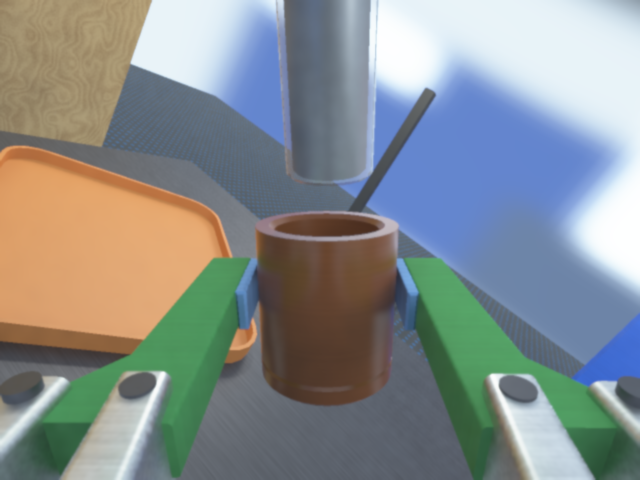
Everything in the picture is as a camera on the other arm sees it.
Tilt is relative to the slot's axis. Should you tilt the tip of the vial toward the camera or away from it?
toward

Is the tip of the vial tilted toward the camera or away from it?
away

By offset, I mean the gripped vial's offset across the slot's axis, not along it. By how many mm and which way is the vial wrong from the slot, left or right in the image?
1 mm right

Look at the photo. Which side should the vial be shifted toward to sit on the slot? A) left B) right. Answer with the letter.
A

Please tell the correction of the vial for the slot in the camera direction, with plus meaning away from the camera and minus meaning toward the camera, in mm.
-7 mm

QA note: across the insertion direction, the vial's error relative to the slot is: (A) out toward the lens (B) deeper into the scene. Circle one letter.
B
